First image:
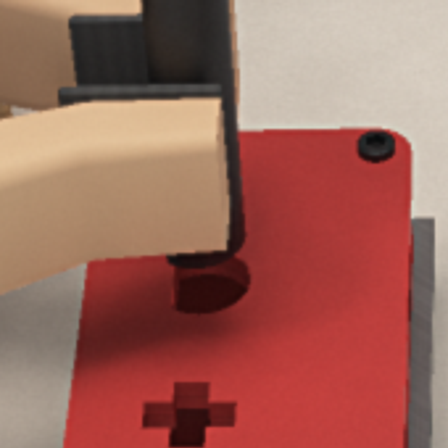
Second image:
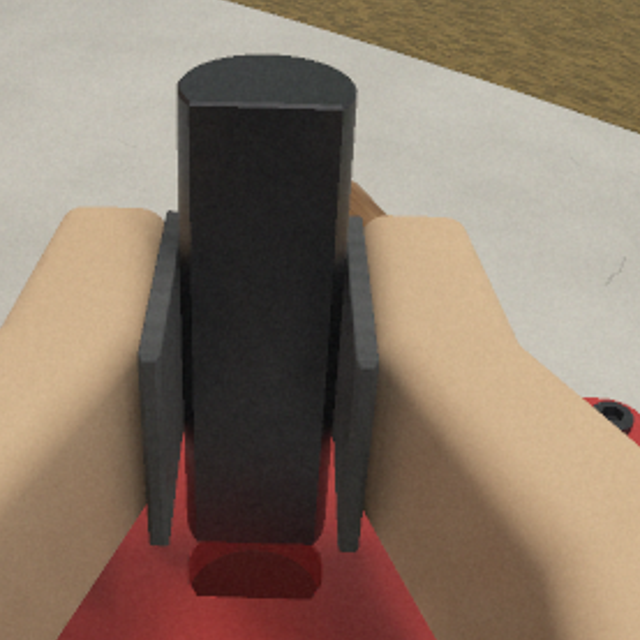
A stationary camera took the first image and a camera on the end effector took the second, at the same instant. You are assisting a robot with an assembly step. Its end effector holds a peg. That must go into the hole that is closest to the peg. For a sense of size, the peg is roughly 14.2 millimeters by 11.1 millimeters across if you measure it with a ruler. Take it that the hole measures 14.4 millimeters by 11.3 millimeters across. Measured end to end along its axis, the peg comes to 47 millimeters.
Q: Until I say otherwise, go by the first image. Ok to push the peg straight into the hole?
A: Yes. It's lined up and straight, so push it straight in.
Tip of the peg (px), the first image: x=197, y=238
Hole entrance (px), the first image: x=202, y=280
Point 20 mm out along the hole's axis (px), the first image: x=192, y=170
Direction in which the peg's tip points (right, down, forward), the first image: [0.07, 0.59, 0.81]
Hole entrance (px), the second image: x=254, y=567
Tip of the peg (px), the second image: x=256, y=516
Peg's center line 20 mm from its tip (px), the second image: x=260, y=361
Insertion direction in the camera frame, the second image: [-0.02, 0.85, 0.52]
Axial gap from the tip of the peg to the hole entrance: 7.9 mm
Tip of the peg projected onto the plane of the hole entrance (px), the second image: x=254, y=568
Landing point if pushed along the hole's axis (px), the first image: x=201, y=280
